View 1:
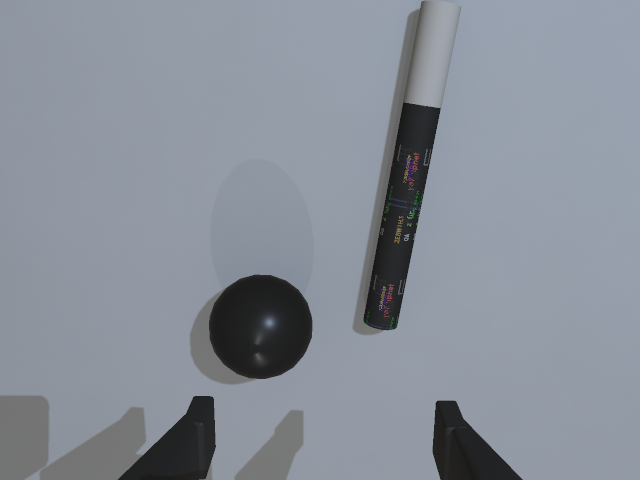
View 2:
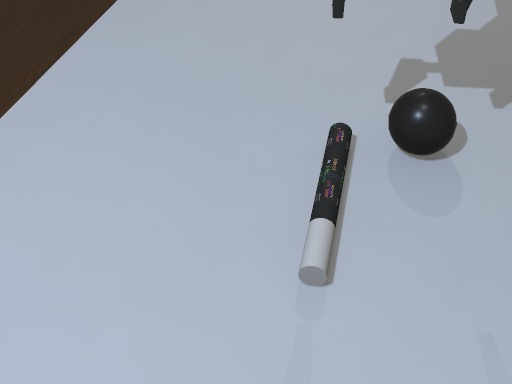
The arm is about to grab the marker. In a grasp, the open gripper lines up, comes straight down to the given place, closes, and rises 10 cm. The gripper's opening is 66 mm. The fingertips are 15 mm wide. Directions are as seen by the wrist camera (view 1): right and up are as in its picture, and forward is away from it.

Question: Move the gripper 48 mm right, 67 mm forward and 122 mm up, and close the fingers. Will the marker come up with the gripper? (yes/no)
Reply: yes

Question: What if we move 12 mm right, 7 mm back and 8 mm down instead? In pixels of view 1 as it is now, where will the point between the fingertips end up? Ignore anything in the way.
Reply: [367, 459]

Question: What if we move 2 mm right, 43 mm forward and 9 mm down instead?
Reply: [329, 410]

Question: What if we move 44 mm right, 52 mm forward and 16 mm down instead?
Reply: [433, 422]

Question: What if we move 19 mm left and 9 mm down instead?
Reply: [261, 453]

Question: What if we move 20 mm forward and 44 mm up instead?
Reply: [324, 274]

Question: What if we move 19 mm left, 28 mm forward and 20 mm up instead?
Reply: [269, 340]
